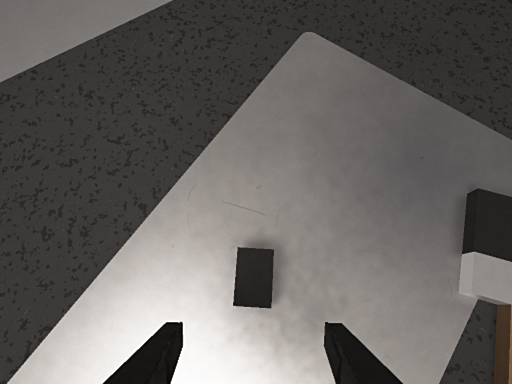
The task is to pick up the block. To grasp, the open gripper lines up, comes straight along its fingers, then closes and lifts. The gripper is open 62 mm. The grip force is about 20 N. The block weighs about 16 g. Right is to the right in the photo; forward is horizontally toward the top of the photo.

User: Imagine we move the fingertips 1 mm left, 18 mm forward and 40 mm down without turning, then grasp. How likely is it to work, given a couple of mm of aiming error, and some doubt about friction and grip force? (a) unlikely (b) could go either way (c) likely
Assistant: b

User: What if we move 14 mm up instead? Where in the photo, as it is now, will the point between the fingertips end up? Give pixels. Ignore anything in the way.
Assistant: (253, 336)

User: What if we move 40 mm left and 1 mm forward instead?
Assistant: (161, 331)

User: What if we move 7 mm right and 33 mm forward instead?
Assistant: (268, 257)

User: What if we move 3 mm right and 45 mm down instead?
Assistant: (259, 325)

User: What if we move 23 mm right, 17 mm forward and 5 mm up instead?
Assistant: (305, 293)

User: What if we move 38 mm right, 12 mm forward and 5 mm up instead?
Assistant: (340, 305)

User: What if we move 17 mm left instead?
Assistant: (215, 333)
